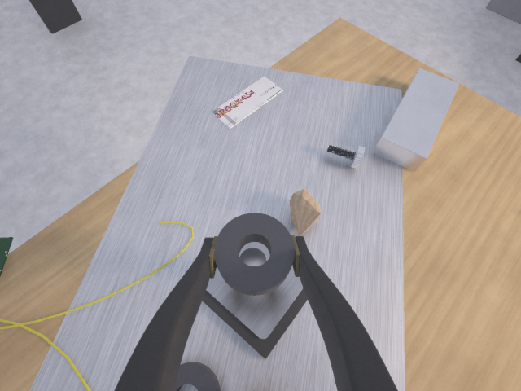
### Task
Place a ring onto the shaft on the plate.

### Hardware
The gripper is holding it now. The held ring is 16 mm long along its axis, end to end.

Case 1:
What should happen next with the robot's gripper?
Move the ring 1.3 mm left and 1.3 mm up in the image. Then guide it straight on.
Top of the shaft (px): (252, 261)
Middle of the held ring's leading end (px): (254, 256)
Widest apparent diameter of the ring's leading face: 74 px
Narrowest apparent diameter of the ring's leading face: 73 px
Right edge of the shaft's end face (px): (266, 261)
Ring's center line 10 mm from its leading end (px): (254, 252)
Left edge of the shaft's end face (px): (239, 261)
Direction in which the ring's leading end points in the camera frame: [-0.01, 0.45, 0.89]
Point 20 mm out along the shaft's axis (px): (252, 253)
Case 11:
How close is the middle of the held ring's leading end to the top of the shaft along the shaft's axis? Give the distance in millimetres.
Unclear from nearly end-on: about 5 to 26 mm. A look from the side would settle it.
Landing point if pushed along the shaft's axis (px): (254, 263)
